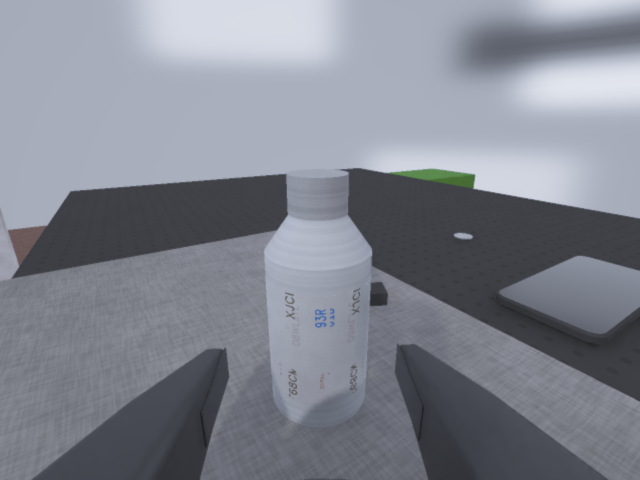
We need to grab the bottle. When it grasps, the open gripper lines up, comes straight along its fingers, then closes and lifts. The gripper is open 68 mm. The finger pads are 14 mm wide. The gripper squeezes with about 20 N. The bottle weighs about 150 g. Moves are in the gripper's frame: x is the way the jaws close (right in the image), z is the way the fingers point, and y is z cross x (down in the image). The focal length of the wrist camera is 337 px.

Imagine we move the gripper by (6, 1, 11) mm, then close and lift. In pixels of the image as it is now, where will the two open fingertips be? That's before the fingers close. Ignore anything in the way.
(248, 347) and (403, 344)

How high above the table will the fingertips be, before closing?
50 mm

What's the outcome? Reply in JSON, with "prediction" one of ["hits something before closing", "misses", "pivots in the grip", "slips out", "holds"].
{"prediction": "misses"}

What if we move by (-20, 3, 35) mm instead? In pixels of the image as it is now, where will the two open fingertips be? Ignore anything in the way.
(204, 320) and (339, 318)

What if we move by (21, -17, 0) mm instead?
(278, 324) and (451, 321)

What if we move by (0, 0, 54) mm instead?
(250, 296) and (372, 294)

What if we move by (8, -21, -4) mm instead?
(240, 323) and (422, 319)

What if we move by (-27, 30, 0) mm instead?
(170, 421) and (329, 416)

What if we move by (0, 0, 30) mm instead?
(242, 320) and (380, 317)

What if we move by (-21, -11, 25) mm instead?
(192, 306) and (340, 303)
